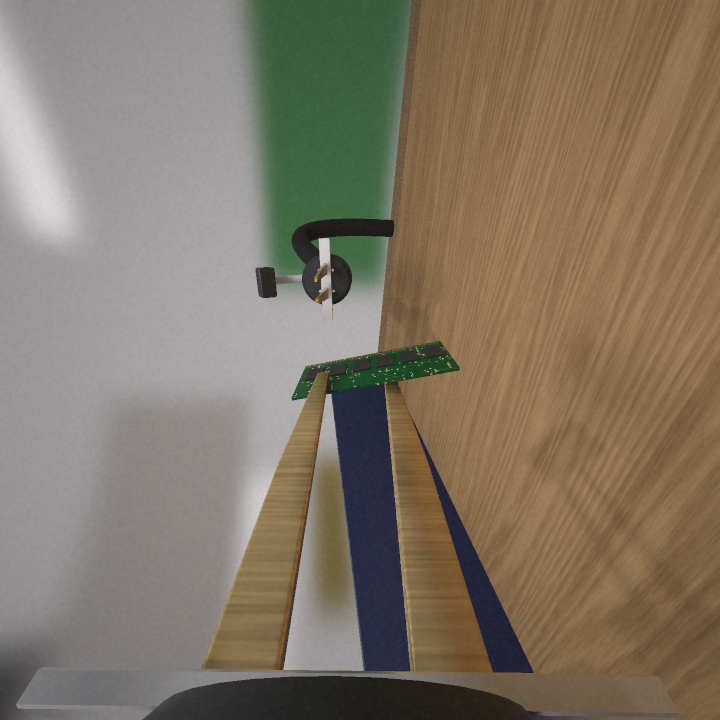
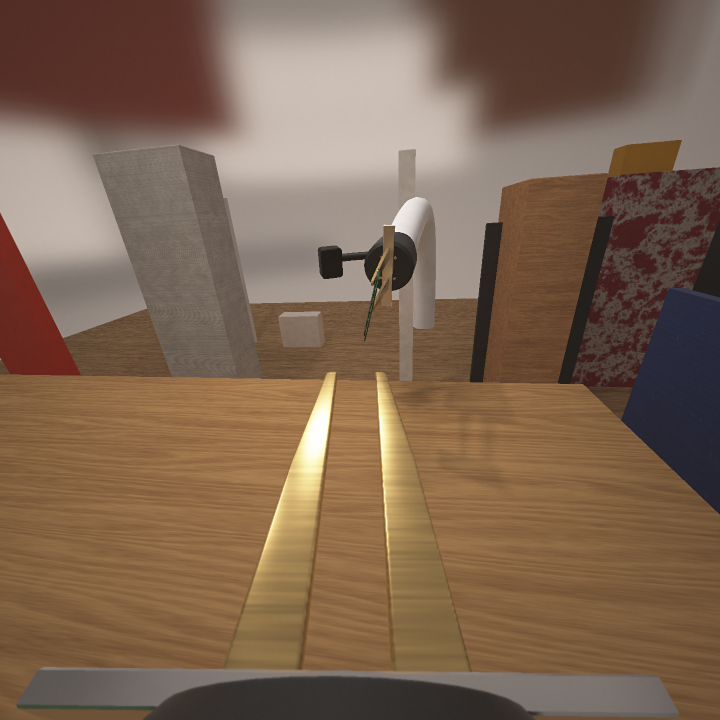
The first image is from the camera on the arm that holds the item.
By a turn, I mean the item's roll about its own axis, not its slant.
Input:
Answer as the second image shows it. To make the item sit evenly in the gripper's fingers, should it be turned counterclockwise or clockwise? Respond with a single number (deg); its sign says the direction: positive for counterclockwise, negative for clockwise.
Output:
12
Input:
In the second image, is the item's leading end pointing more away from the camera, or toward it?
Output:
Toward
